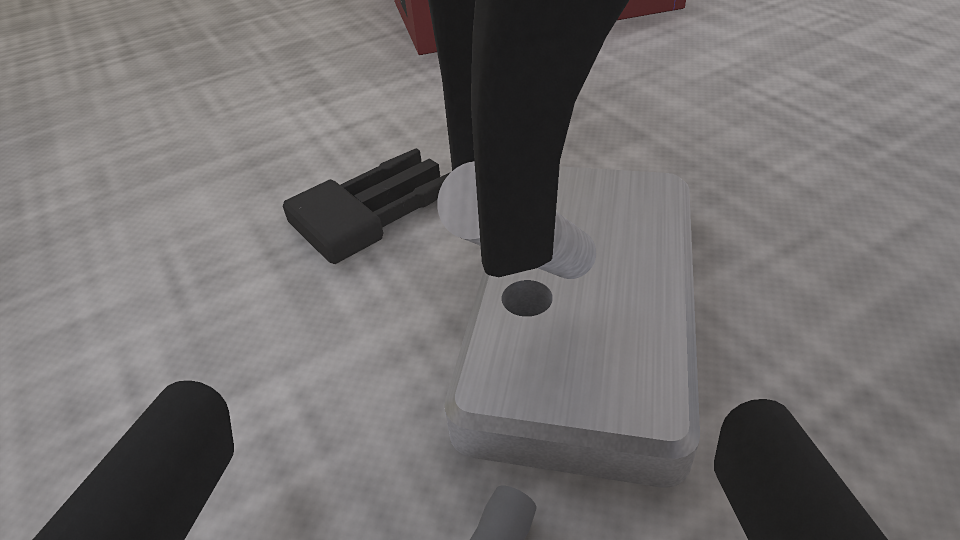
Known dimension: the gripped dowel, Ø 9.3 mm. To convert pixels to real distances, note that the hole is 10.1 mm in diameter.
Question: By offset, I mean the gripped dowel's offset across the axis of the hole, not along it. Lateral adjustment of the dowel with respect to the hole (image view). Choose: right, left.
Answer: Left

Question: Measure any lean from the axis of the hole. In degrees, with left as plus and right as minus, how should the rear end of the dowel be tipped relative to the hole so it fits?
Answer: -16.9°

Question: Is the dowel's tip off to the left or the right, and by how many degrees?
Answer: The right, 16.9°

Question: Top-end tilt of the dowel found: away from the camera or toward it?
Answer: The top end is tilted 40.0° toward the camera.
